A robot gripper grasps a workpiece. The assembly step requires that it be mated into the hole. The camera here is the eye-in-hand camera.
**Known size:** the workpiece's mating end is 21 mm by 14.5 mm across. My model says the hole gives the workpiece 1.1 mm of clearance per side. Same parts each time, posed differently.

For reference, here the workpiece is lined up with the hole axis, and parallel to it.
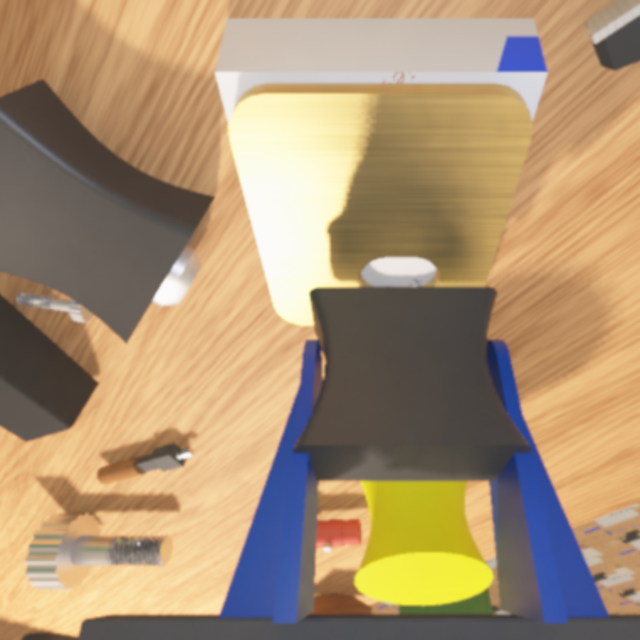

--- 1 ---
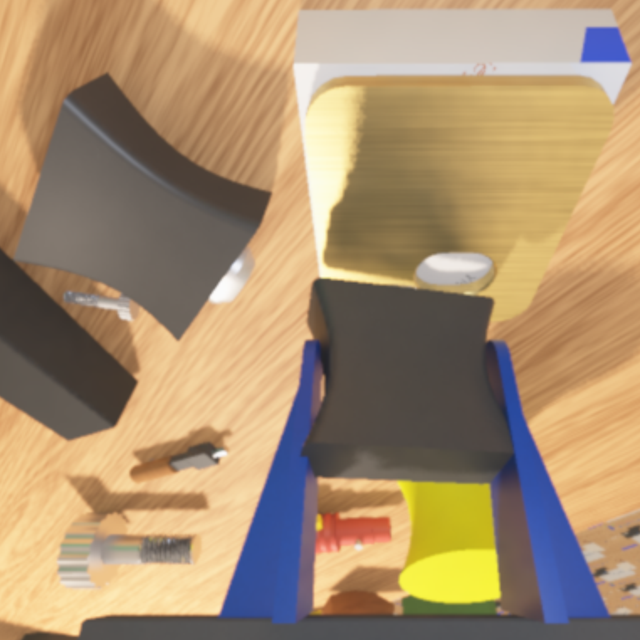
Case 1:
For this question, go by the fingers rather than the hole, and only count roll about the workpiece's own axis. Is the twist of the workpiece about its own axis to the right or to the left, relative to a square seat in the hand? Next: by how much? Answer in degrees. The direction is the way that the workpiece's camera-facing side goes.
right, 11 deg
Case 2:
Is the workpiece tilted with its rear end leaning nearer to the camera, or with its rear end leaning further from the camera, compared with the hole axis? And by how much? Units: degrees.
further, 1 deg
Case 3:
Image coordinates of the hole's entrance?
(454, 276)

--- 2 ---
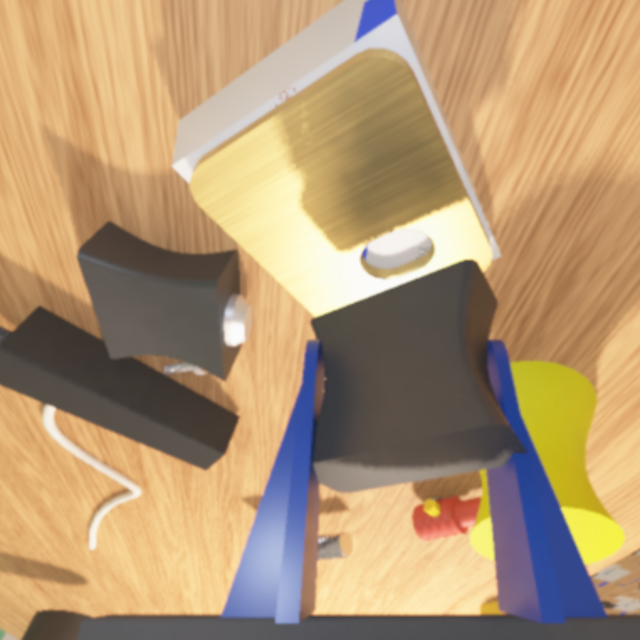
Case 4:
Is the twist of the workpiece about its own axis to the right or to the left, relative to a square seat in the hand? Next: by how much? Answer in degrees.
left, 30 deg
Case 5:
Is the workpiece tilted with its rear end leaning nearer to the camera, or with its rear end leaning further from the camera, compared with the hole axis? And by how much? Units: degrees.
0 deg
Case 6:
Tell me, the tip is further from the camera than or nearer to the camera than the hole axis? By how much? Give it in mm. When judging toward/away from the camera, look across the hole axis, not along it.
nearer, 0.2 mm
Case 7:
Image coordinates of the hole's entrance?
(396, 255)

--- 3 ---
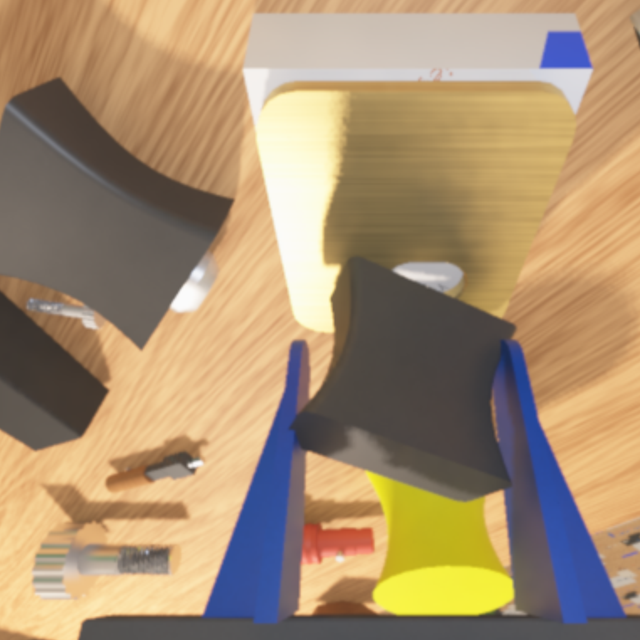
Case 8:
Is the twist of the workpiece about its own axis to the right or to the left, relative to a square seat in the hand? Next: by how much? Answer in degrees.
right, 21 deg
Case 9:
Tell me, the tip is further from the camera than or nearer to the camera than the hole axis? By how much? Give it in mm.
further, 2.2 mm
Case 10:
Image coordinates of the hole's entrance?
(424, 285)

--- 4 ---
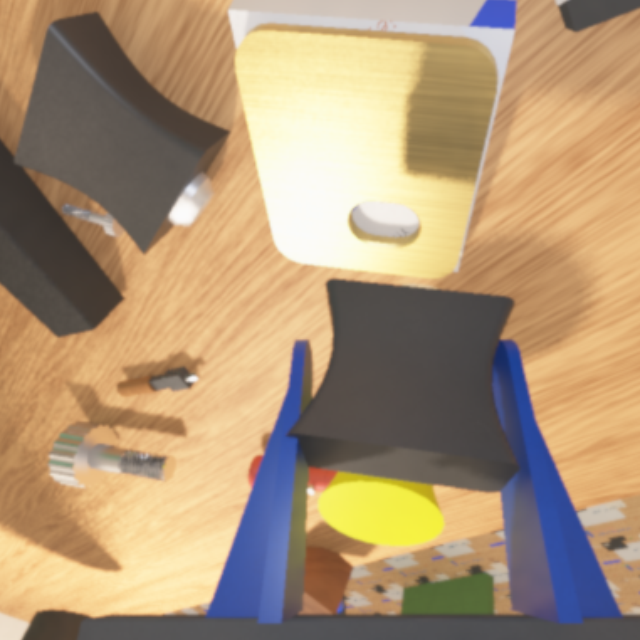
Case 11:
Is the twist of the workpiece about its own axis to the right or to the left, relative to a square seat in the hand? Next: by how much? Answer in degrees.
left, 1 deg
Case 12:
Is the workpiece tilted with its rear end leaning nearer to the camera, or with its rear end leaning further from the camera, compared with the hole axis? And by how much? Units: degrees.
further, 2 deg
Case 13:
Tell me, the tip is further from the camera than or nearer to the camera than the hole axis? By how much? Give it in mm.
nearer, 1.3 mm
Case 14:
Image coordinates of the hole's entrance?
(383, 225)

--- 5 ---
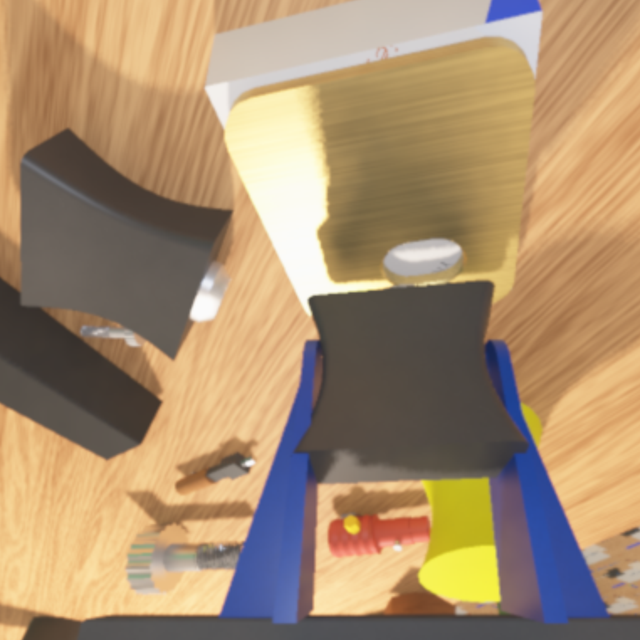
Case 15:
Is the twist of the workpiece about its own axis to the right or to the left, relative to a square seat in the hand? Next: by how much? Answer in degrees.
left, 7 deg
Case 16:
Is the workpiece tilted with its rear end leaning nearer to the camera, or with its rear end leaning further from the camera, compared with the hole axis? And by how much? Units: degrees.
0 deg
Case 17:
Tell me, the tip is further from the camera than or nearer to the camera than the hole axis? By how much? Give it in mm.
further, 4.8 mm
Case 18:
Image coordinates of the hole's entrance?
(423, 265)

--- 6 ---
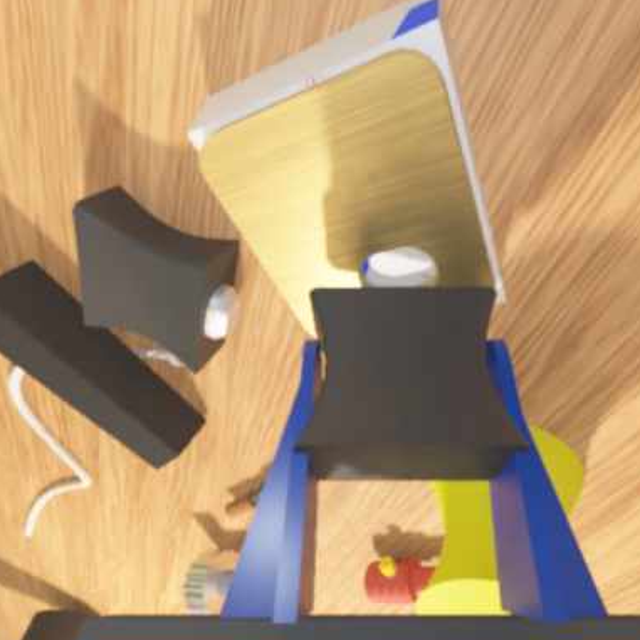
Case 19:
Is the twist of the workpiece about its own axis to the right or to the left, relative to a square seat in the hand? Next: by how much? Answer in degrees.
0 deg
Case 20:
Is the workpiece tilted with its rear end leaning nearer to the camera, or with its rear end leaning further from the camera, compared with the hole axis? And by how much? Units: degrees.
further, 6 deg
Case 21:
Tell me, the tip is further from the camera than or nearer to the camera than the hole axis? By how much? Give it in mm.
further, 2.1 mm
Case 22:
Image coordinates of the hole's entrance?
(397, 275)

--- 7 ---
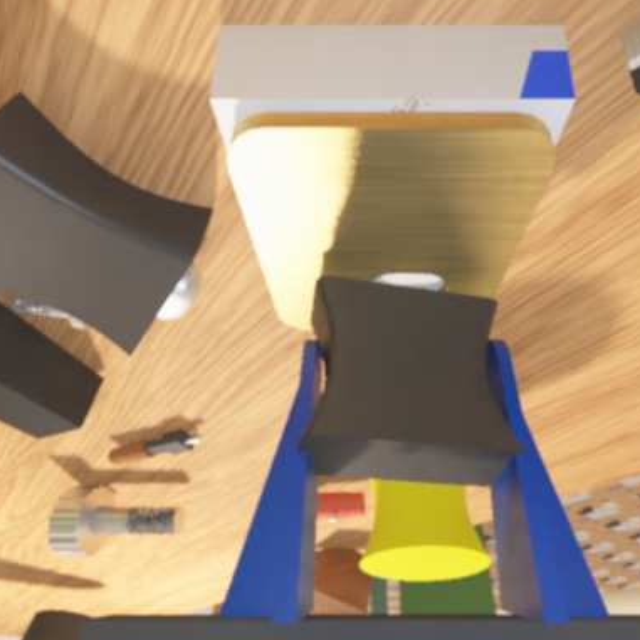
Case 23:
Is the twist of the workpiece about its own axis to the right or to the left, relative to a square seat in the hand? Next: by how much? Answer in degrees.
right, 11 deg
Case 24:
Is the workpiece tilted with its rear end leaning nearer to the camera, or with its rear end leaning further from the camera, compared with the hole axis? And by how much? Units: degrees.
nearer, 9 deg
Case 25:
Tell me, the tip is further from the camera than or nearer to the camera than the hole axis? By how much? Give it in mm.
further, 0.6 mm
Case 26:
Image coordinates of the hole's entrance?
(406, 293)
